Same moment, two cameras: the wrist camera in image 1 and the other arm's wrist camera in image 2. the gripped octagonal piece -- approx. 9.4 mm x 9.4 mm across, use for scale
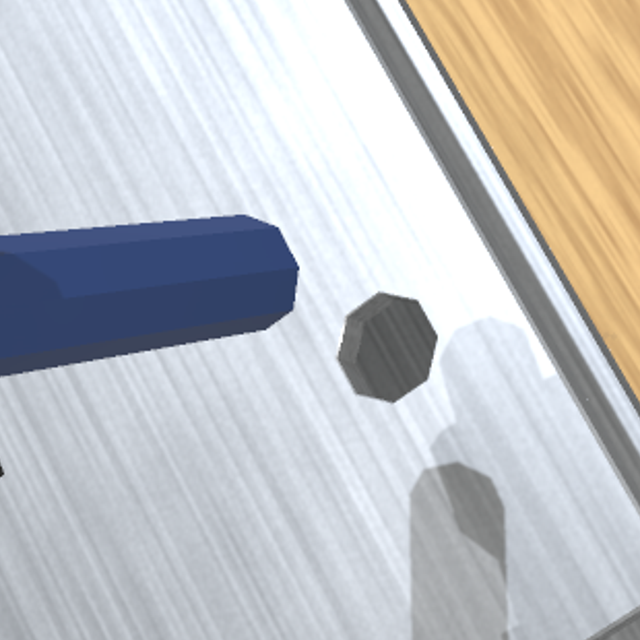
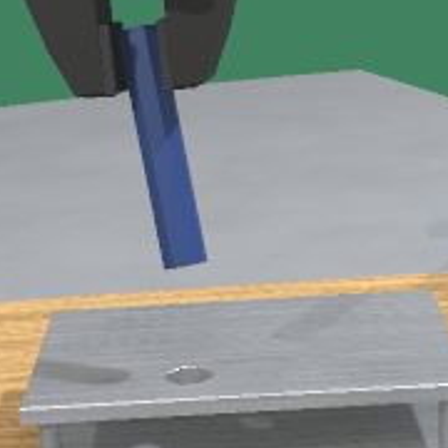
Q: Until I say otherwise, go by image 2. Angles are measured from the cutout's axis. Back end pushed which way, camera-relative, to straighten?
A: Toward the camera.

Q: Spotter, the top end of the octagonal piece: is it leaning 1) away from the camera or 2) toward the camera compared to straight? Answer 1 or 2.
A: 1

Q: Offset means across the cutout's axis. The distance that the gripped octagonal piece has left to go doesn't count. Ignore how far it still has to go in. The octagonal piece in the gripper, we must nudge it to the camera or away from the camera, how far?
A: Away from the camera, 2.6 mm.

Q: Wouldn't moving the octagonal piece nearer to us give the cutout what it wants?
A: No

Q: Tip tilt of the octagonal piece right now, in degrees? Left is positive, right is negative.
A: -7°

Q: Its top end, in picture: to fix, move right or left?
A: right

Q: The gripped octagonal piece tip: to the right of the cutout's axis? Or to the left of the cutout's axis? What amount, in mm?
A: right, 1.0 mm

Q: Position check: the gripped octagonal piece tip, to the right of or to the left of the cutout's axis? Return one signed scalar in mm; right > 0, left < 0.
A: 1.0
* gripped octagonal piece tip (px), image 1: [255, 272]
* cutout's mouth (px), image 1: [386, 347]
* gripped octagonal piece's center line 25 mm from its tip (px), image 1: [19, 303]
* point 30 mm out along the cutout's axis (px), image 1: [219, 293]
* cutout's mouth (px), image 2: [189, 375]
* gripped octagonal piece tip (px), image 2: [185, 265]
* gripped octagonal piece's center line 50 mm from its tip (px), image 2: [143, 49]
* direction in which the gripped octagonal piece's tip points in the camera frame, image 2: [0.19, 0.98, 0.07]
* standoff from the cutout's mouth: 27.1 mm
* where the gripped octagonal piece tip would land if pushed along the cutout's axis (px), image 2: [194, 378]
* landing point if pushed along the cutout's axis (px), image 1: [400, 324]
